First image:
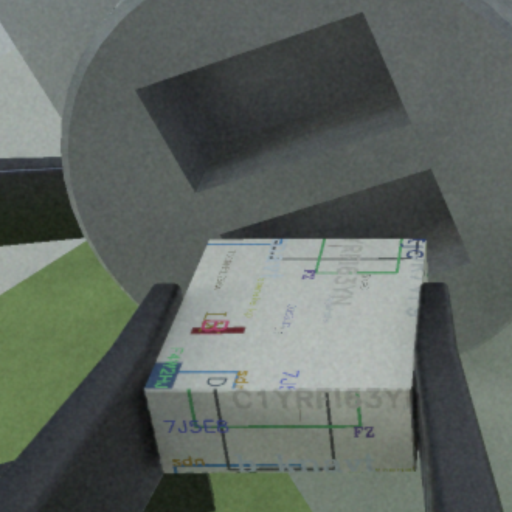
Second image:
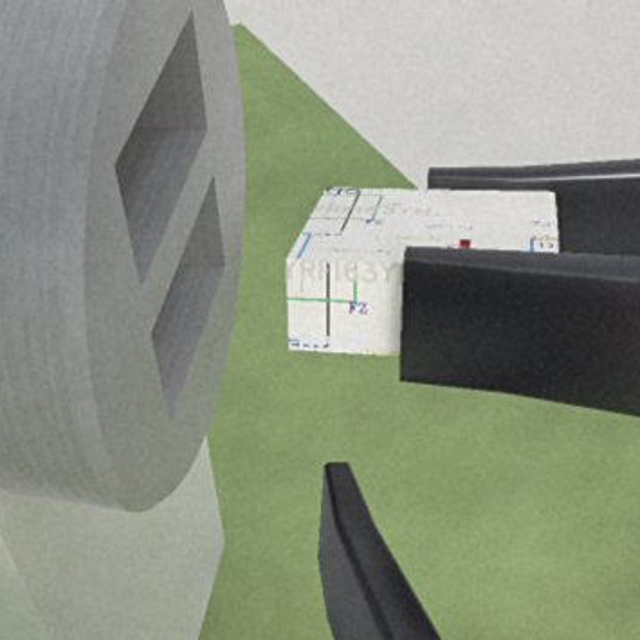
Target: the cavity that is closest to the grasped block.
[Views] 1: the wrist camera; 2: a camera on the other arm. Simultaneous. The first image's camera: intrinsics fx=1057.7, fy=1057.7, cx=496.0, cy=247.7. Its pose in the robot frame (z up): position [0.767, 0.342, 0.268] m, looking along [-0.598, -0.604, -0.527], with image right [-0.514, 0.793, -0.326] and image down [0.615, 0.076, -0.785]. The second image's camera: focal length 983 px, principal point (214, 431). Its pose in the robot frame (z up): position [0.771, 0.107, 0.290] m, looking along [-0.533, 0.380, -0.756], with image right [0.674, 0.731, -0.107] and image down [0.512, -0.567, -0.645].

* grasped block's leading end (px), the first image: (322, 276)
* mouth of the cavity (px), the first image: (347, 248)
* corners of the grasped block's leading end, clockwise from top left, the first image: (209, 238), (426, 237), (429, 312), (222, 313)
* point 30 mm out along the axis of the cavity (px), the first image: (329, 342)
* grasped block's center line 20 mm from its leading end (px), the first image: (305, 343)
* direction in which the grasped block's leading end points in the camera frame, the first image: [-0.01, -0.52, 0.85]
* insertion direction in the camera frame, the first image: [-0.01, -0.55, 0.83]
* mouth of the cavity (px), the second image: (192, 295)
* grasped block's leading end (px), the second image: (307, 263)
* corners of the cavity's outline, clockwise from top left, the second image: (213, 174), (225, 266), (170, 424), (150, 333)
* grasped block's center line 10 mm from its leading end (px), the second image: (363, 265)
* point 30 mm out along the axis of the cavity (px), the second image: (349, 308)
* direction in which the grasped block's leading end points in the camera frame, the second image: [-0.96, -0.08, 0.26]
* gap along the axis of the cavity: 22.3 mm
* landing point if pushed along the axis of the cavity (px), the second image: (188, 254)
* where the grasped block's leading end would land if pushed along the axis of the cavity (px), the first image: (336, 211)
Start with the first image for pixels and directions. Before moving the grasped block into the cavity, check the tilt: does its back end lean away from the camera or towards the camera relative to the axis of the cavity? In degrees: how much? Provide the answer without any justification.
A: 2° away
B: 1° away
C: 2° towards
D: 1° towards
C
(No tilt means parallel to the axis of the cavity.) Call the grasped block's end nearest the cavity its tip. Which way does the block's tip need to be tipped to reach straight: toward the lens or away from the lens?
Toward the lens, by 2°.
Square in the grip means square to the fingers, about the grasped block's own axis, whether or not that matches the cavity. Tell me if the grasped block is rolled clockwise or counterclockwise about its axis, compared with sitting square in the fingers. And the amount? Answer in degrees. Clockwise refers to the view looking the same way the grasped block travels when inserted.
0°
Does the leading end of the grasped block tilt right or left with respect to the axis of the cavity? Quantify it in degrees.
1° right
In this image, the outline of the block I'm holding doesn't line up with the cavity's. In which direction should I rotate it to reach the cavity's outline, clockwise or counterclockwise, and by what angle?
Counterclockwise, 19°.
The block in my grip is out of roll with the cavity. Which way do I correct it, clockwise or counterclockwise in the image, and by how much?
Counterclockwise, by 19°.
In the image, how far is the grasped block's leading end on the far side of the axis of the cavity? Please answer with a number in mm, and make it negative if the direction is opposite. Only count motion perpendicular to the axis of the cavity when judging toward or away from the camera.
-8.2
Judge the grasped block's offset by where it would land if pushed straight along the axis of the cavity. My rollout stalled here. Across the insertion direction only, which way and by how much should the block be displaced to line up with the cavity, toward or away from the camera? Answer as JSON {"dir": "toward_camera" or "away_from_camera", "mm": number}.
{"dir": "away_from_camera", "mm": 8.2}
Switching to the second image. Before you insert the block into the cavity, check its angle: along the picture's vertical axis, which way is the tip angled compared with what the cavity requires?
Down
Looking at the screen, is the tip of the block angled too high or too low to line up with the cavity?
Too low
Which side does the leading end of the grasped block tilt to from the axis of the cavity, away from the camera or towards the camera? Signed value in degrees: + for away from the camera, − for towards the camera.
1
